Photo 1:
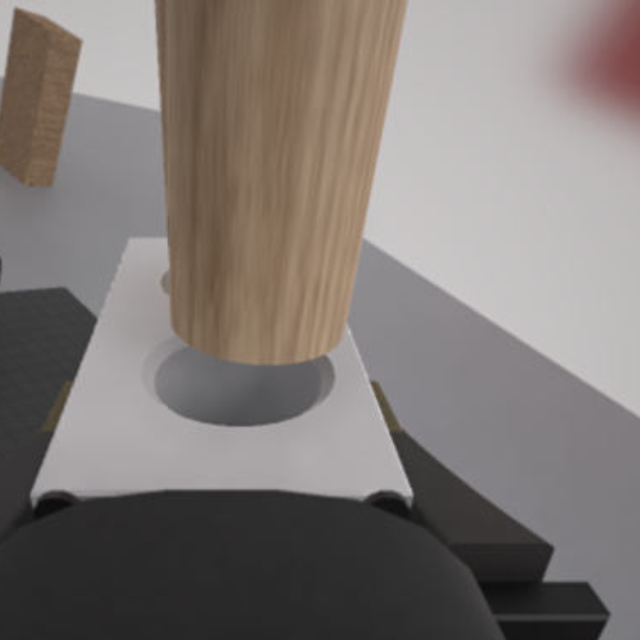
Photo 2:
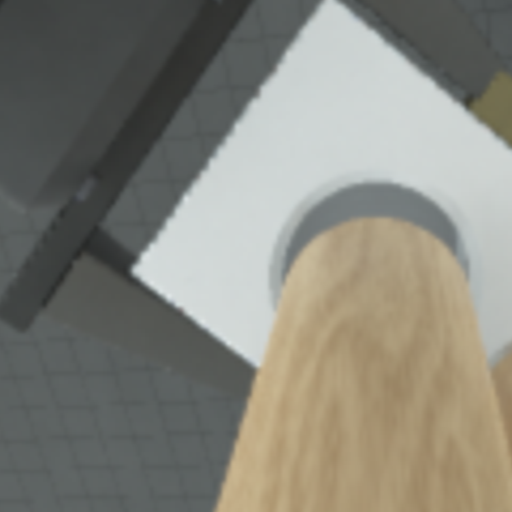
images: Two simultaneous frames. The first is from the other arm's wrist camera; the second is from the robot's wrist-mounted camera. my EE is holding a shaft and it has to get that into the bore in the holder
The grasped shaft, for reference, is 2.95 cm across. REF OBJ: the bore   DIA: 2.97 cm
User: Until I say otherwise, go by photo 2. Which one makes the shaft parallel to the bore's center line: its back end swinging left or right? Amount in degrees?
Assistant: right, 1.8 degrees

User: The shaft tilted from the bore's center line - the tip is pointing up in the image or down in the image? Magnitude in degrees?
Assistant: up, 1.8 degrees

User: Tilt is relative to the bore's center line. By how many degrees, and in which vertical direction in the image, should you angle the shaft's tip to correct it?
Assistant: 1.8° down

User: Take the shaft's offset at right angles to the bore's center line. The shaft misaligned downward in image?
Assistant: Yes

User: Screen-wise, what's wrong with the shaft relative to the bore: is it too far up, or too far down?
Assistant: It's too far down on the screen.
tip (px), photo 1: (256, 319)
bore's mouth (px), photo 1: (237, 368)
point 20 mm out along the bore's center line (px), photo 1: (240, 258)
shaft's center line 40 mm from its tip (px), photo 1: (281, 40)
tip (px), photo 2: (376, 316)
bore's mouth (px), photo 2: (376, 281)
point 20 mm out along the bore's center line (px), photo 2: (379, 305)
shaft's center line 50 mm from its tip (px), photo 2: (373, 411)
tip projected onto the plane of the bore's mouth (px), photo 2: (374, 305)
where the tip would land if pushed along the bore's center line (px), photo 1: (255, 362)

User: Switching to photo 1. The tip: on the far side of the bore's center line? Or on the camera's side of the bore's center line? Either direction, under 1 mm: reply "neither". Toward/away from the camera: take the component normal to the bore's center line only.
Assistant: far side
